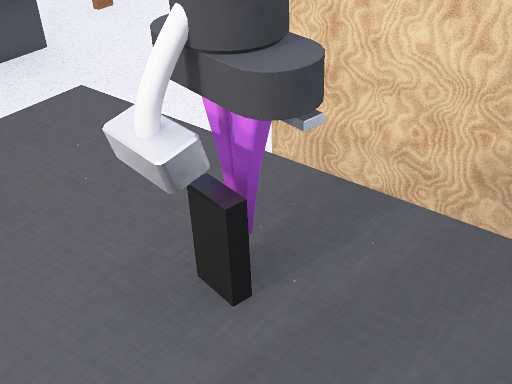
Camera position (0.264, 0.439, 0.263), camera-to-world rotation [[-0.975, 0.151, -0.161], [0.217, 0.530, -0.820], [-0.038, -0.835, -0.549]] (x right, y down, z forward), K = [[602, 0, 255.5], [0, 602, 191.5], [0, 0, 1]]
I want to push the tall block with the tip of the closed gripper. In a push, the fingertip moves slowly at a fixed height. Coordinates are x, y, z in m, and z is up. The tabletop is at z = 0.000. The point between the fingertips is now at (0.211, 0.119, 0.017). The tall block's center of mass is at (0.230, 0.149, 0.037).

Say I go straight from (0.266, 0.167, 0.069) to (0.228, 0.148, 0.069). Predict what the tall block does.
It starts to tip over.
